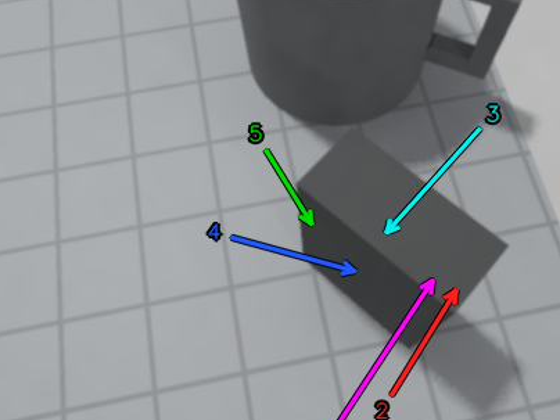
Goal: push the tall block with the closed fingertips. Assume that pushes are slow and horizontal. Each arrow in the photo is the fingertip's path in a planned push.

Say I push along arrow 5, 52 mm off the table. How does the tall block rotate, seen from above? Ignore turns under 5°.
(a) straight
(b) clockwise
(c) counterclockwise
c

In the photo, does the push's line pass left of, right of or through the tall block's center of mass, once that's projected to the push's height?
Left of it

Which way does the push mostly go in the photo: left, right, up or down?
down

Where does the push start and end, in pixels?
From (266, 150) to (311, 223)
